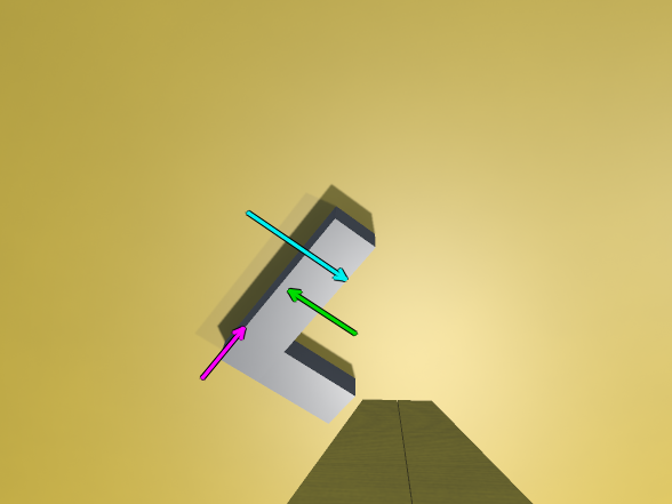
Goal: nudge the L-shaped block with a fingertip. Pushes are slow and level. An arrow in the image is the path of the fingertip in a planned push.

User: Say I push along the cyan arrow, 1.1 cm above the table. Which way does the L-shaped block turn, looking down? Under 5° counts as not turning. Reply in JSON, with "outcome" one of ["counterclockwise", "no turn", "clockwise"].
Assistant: {"outcome": "clockwise"}

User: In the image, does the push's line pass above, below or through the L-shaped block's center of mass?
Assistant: Above it

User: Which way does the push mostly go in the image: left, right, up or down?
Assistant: right
